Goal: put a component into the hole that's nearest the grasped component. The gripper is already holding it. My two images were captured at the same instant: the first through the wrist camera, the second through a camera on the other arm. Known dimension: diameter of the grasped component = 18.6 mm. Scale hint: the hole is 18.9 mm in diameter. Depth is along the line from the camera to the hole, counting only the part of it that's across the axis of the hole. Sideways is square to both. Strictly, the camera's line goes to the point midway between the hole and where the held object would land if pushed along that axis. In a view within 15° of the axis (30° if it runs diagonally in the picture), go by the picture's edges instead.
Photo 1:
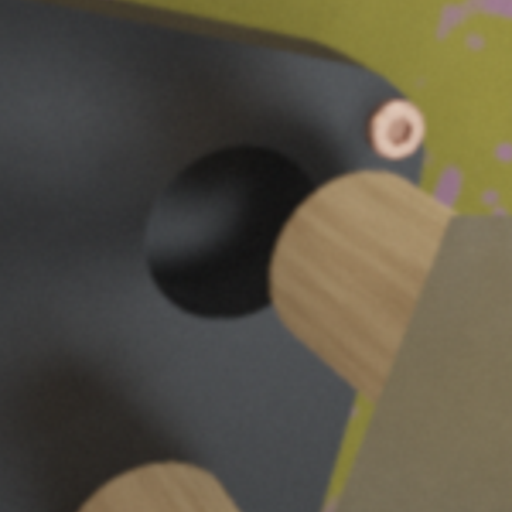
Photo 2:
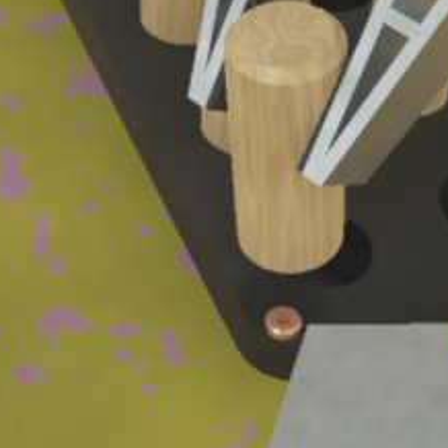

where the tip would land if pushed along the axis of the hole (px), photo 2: [286, 268]
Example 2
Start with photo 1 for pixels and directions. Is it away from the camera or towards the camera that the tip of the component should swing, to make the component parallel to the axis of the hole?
away
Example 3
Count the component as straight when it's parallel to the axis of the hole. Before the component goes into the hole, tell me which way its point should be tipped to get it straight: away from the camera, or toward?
Away
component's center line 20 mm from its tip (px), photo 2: [288, 159]
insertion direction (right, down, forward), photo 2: [-0.09, 0.68, 0.73]
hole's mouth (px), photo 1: [236, 234]
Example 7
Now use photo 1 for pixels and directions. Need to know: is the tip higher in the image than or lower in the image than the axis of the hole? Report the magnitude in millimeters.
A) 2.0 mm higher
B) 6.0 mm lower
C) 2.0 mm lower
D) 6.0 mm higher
D
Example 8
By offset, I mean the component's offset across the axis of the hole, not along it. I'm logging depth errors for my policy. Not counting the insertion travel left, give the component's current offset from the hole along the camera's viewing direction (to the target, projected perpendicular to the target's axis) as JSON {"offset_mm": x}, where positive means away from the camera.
{"offset_mm": 5.7}
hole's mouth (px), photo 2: [321, 248]
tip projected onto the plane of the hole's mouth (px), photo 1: [311, 223]
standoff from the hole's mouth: 8.4 mm
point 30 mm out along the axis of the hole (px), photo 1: [363, 361]
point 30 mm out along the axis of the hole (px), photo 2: [340, 130]
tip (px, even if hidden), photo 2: [290, 237]
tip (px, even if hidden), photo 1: [345, 253]
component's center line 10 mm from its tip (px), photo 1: [399, 294]
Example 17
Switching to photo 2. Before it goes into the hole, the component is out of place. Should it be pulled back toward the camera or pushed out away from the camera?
Pushed out
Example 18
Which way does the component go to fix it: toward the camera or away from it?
Away from the camera, 5.9 mm.
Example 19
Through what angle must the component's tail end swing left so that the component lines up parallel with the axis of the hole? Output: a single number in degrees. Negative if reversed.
-6
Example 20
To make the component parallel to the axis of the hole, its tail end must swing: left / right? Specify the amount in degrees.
6° right
